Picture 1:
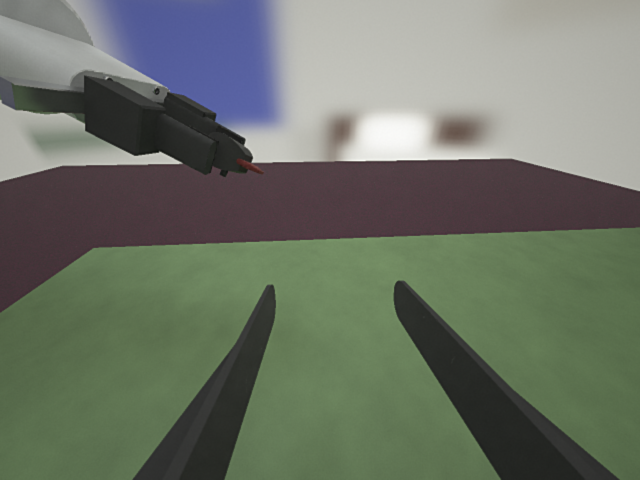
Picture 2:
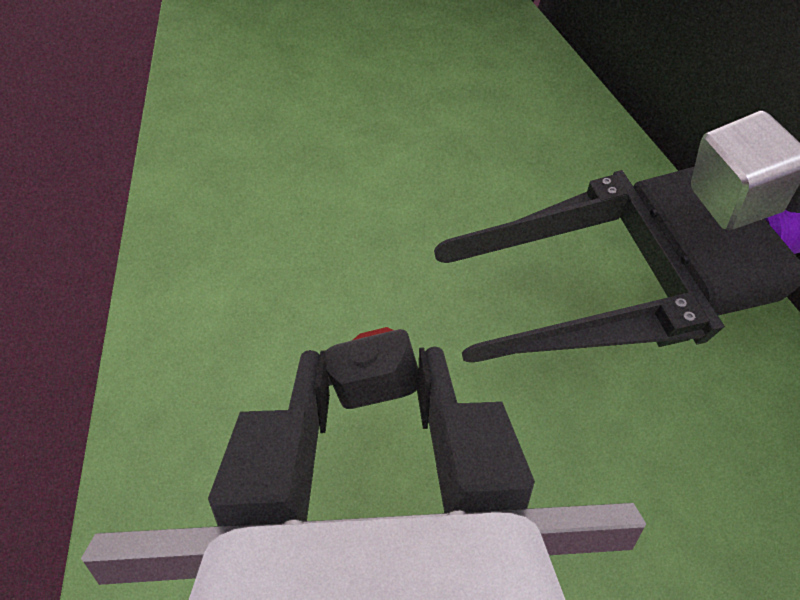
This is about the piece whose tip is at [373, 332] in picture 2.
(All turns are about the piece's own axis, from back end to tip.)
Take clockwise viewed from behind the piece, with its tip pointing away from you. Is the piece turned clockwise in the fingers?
No
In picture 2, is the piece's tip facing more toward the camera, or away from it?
Away
